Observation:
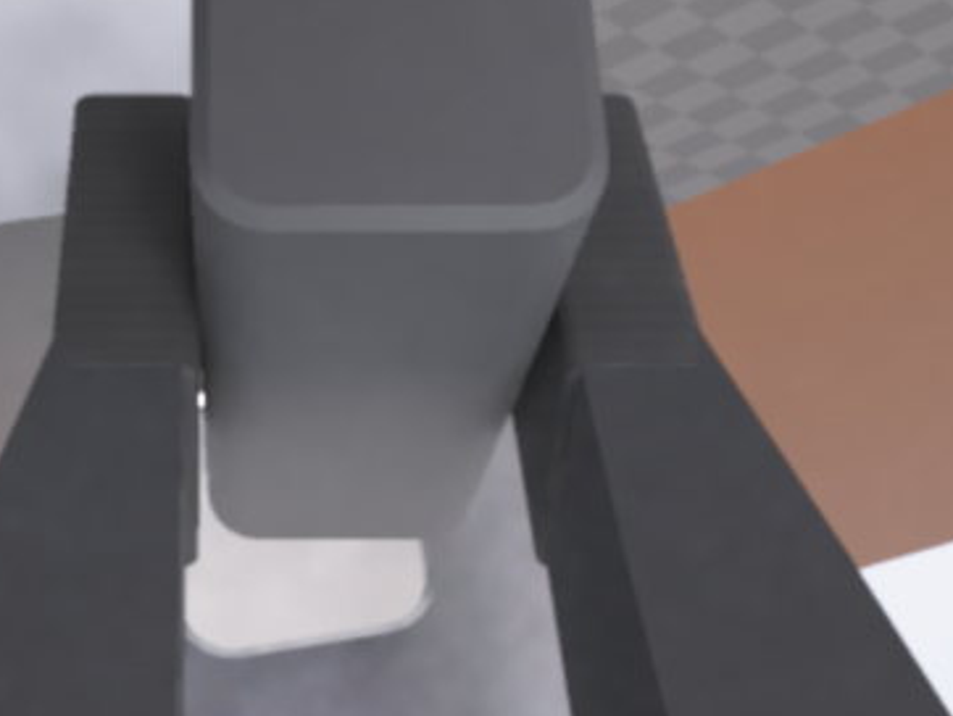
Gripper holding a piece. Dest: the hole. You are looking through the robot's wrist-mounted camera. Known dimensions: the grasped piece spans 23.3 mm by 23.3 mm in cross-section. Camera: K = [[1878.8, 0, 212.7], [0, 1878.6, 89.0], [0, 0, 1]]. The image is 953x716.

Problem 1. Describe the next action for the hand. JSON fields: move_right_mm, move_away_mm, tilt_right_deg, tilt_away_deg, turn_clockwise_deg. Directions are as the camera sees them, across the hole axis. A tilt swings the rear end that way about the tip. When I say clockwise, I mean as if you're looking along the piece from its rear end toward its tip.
{"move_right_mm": -2.3, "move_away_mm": -3.5, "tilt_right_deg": 2, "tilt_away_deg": 0, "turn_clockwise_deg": -9}

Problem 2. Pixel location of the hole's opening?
[291, 509]

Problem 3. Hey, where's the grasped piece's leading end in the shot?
[337, 412]

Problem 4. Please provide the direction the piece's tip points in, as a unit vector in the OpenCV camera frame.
[0.01, 0.46, 0.89]

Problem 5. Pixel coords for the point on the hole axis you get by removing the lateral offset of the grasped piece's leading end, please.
[303, 444]

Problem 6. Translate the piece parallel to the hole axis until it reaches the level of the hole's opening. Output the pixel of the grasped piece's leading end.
[321, 481]

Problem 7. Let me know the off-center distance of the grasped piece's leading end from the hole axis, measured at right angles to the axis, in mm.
4.2
